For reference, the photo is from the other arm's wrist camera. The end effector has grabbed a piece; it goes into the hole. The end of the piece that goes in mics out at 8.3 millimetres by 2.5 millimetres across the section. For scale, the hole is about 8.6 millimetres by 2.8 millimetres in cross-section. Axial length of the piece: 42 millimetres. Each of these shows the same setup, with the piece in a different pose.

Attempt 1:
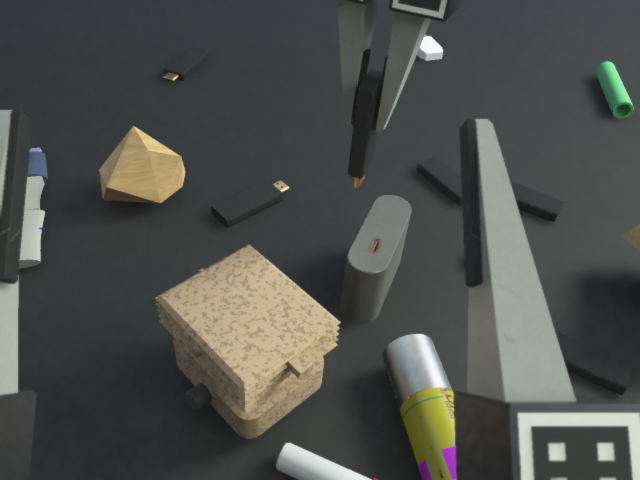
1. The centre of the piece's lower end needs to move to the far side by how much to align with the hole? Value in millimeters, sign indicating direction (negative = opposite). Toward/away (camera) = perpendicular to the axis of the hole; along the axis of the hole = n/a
3.5

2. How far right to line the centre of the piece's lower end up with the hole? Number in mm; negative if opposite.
10.2

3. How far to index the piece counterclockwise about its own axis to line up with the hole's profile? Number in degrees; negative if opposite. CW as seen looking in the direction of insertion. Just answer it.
0

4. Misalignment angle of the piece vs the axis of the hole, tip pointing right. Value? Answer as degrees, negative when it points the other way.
0
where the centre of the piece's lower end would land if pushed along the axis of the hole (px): (349, 247)

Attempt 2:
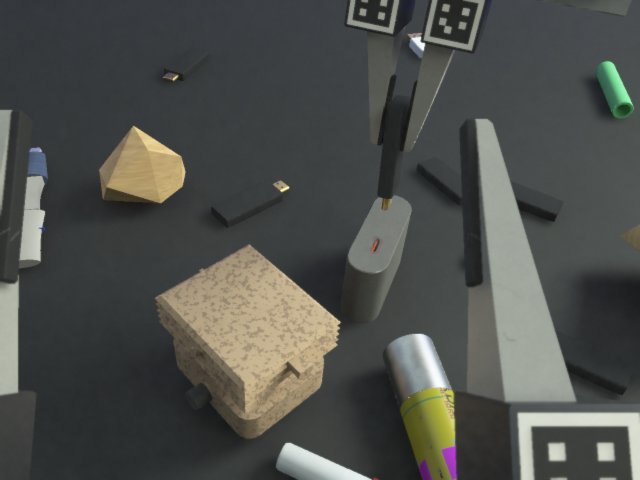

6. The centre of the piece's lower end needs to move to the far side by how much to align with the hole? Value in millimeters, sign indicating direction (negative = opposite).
0.7

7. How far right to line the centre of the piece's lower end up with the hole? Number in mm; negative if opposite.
-1.8

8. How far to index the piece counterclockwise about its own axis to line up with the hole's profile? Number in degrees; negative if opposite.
-2

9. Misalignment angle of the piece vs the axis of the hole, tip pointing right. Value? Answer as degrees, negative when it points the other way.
3
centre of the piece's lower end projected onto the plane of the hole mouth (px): (378, 246)

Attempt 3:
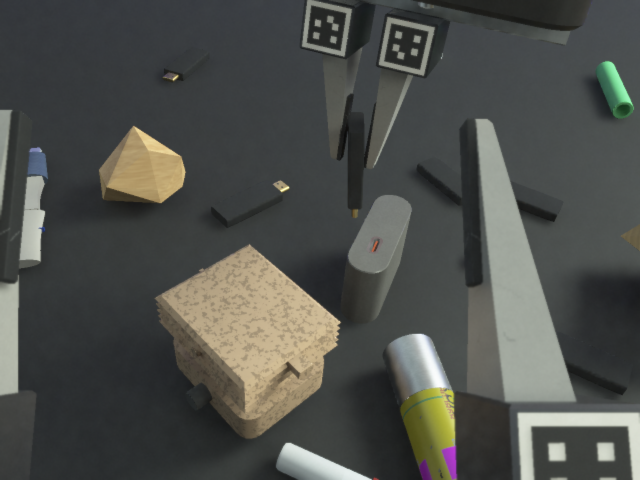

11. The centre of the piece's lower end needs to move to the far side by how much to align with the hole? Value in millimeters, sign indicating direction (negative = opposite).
-4.7

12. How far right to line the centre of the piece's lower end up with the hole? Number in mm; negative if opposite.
10.5

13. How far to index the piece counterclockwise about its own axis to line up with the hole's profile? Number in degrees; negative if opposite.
-20

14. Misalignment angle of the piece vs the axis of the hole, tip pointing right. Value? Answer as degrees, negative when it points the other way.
5
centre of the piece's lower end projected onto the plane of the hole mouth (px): (351, 233)

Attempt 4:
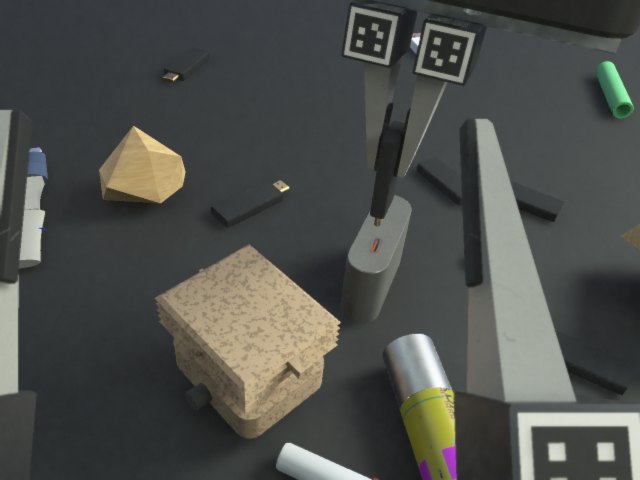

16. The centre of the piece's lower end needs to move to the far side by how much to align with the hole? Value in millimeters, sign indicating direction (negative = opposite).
0.0

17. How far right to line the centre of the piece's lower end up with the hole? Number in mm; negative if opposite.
0.0

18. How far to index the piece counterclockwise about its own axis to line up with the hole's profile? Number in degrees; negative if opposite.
0

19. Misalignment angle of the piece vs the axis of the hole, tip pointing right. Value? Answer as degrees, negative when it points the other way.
0
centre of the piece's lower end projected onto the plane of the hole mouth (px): (374, 245)

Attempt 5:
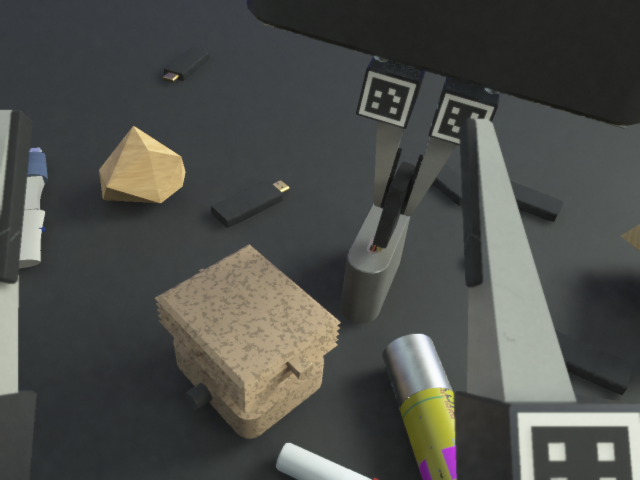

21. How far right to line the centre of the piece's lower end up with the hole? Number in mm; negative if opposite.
-2.6

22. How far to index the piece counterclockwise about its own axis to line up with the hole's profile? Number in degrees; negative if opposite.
1

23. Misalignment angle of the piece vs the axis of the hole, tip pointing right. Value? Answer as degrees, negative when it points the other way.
-4
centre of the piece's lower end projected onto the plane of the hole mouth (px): (381, 245)

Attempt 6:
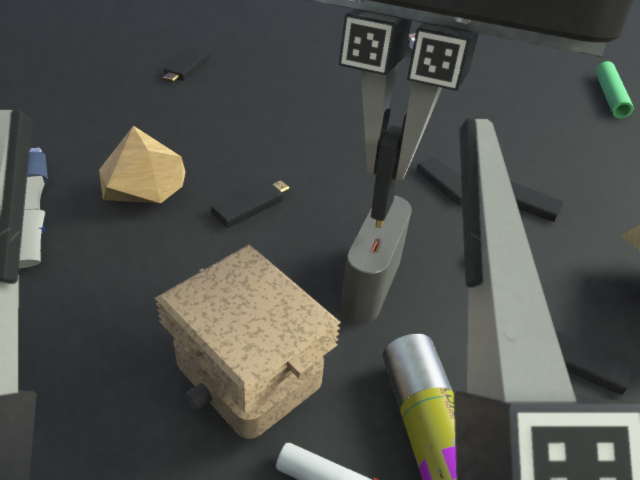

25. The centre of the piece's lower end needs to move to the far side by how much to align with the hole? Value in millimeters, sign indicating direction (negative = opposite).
-5.3

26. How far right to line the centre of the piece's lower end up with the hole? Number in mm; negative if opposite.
-0.6

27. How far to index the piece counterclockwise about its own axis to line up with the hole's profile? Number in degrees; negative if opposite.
0

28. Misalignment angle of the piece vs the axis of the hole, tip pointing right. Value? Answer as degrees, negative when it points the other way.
1
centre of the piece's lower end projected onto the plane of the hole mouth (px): (377, 236)
